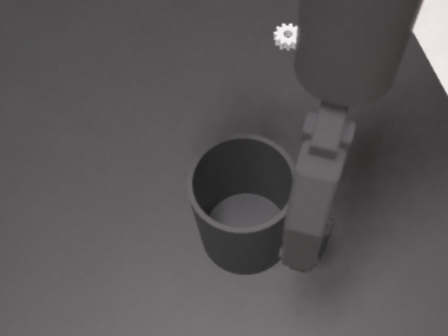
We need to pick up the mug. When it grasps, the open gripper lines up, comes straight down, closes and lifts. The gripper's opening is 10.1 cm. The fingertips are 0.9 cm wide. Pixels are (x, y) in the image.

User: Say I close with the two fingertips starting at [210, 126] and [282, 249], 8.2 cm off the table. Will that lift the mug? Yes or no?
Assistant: Yes
